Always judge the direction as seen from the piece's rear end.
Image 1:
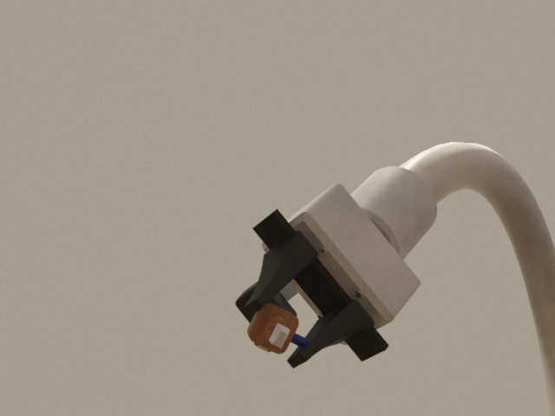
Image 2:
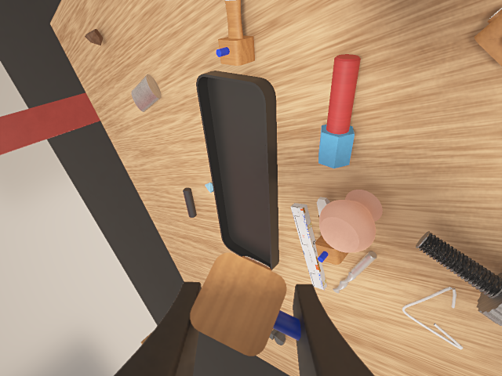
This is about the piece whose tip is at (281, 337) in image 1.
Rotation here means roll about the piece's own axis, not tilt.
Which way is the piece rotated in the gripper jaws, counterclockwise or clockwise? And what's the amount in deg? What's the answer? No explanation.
clockwise, 23°
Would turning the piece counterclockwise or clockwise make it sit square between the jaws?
counterclockwise
